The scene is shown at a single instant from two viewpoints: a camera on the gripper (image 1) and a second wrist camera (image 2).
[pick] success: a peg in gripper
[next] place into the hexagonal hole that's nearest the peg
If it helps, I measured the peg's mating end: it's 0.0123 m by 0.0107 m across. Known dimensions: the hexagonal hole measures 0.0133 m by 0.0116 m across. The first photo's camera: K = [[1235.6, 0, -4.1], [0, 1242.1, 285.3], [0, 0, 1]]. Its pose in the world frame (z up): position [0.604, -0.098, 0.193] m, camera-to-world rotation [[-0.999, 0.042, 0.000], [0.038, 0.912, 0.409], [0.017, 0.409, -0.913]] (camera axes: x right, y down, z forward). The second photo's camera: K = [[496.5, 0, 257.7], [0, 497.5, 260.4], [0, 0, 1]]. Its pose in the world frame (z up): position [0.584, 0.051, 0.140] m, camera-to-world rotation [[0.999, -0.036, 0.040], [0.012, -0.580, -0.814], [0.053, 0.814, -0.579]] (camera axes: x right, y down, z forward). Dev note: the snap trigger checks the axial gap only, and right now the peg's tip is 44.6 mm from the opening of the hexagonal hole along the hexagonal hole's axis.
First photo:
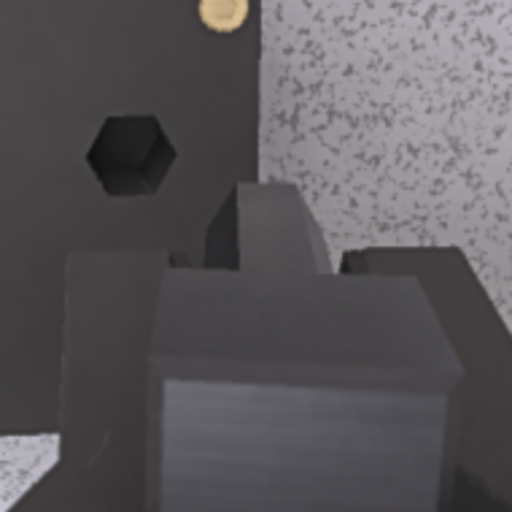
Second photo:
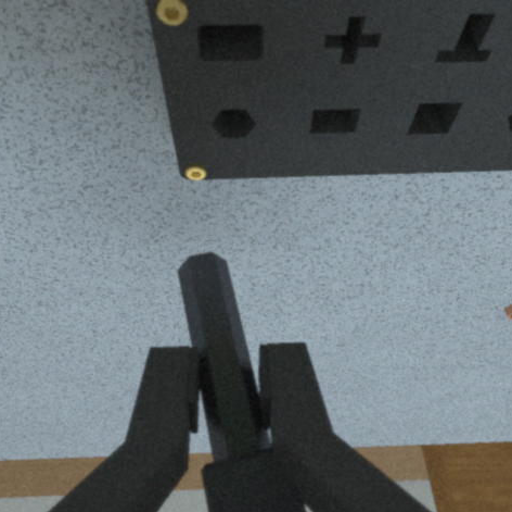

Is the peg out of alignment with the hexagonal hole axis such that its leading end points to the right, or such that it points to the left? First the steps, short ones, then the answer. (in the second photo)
Leading end at (201, 262)
50 mm back along its center line: (248, 478)
If it were straight, that would be at (200, 486)
The difference has a component of 47.5 px to the right
At about 5.04 px/mm, that's 47.5 / 5.04 = 9.4 mm
Its tail end leans asin(9.4 / 50) = 11° that way, so its leading end points to the left
Answer: left

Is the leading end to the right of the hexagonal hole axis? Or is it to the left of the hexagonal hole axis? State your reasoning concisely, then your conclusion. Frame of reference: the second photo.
Leading end at (201, 262), hexagonal hole at (233, 124)
Gap along the axis ≈ 44.6 mm
Pushed straight in, it lands at (201, 124)
Its miss has a component of 32.0 px to the left
Scale that way ≈ 3.49 px/mm
Offset = 32.0 / 3.49 = 9.2 mm
Answer: left

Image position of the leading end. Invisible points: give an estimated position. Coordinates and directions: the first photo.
(263, 229)

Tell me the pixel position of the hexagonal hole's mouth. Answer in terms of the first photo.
(131, 156)

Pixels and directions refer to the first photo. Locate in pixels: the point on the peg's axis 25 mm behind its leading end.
(271, 297)

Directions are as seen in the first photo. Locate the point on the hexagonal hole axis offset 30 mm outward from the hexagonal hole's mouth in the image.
(160, 202)

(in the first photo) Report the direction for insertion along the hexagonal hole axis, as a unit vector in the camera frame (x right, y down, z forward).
[-0.01, -0.28, 0.96]

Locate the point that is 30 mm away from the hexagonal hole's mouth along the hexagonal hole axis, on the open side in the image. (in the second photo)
(237, 211)

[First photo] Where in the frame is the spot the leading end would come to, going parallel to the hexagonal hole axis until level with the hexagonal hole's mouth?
(195, 154)

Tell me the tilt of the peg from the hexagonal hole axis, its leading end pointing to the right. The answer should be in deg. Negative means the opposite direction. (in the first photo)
+11

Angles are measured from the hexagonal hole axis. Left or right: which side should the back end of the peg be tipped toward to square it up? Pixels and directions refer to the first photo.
Right
